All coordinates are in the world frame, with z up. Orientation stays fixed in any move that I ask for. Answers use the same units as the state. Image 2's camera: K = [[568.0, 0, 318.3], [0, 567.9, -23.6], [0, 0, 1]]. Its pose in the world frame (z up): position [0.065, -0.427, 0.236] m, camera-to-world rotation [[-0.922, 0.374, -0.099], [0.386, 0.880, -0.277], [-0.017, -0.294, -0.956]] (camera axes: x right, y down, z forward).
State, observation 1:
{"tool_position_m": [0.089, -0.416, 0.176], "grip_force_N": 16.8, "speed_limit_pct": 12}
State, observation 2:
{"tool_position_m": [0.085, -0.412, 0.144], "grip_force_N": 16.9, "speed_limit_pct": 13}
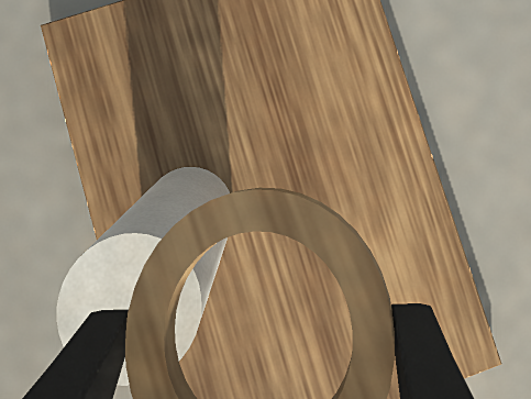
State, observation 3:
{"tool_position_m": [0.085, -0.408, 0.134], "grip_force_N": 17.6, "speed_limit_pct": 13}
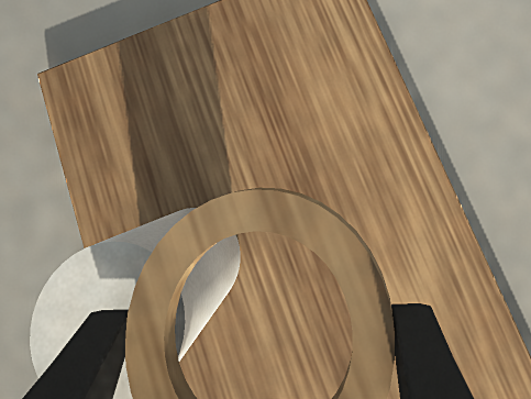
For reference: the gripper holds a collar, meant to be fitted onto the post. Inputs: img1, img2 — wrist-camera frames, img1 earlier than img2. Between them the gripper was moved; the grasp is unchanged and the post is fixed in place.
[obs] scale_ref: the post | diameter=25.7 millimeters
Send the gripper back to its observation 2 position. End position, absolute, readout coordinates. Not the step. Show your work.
Now at [0.085, -0.408, 0.134]
Move by [0.000, -0.004, 0.010]
x: 0.085 + 0.000 = 0.085
y: -0.408 - 0.004 = -0.412
z: 0.134 + 0.010 = 0.144
=> [0.085, -0.412, 0.144]
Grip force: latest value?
17.6 N
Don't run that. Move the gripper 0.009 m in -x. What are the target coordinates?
[0.076, -0.408, 0.134]
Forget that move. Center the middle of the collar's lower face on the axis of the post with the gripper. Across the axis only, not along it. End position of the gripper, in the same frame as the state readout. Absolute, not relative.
[0.110, -0.417, 0.134]
